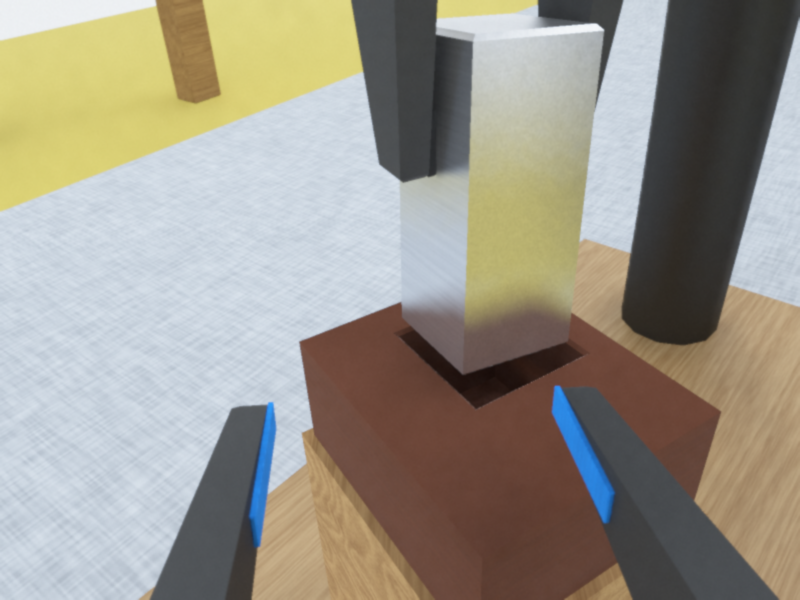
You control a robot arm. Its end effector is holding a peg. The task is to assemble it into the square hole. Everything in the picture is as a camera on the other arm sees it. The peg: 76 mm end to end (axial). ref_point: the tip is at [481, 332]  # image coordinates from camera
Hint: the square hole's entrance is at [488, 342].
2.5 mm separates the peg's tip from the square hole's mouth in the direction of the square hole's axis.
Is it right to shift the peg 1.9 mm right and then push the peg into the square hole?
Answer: Not yet. Swing the peg's tail end 7° to the near side, pivoting on its tip. Roll it 5° counterclockwise, as seen from its tail end. Then make that move, and guide it straight in.
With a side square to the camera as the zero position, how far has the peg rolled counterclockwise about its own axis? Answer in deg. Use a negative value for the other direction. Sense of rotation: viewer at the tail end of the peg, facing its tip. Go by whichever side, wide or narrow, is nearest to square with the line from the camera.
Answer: 35
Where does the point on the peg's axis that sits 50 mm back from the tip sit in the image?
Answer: [490, 145]
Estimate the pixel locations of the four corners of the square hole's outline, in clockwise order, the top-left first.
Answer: [398, 333], [498, 292], [584, 352], [476, 406]
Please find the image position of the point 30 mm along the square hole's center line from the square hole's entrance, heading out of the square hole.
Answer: [492, 244]
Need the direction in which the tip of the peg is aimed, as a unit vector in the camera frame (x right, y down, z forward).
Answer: [0.02, 0.89, 0.47]
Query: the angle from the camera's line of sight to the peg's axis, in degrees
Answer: 60°
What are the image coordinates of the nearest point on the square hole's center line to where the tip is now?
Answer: [489, 335]
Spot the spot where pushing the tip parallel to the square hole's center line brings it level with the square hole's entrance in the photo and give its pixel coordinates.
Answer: [481, 340]
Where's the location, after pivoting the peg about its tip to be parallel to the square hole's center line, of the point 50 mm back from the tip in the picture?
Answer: [487, 153]
